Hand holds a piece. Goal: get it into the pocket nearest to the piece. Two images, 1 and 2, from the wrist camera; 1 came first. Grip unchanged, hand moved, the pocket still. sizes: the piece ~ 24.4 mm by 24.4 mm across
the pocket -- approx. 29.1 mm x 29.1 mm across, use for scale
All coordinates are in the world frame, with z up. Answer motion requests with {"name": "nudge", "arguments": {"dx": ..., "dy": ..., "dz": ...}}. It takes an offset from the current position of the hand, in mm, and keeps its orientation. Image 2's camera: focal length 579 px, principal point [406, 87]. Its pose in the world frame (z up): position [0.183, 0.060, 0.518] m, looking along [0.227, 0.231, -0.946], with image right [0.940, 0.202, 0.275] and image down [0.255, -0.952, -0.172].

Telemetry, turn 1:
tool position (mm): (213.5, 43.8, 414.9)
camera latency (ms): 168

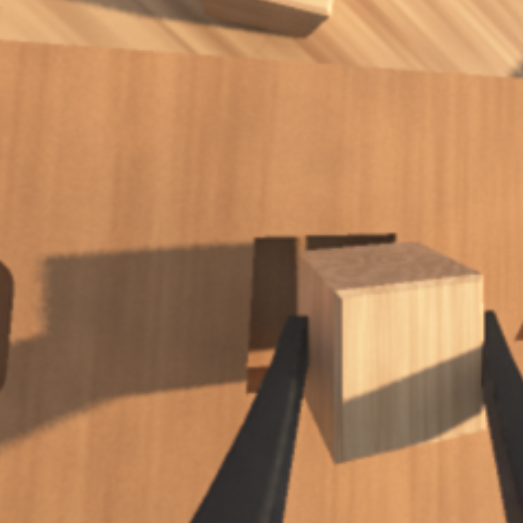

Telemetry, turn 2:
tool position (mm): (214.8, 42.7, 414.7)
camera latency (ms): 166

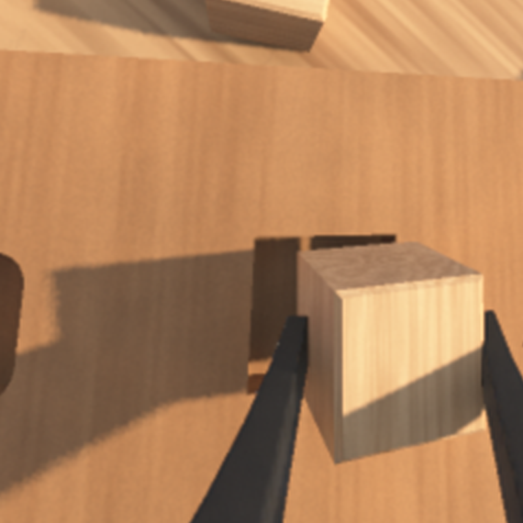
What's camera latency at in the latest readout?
166 ms
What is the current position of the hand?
(214.8, 42.7, 414.7)
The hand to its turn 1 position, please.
{"name": "nudge", "arguments": {"dx": -1.3, "dy": 1.1, "dz": 0.2}}
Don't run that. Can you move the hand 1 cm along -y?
{"name": "nudge", "arguments": {"dx": 0.0, "dy": -10.0, "dz": 0.0}}
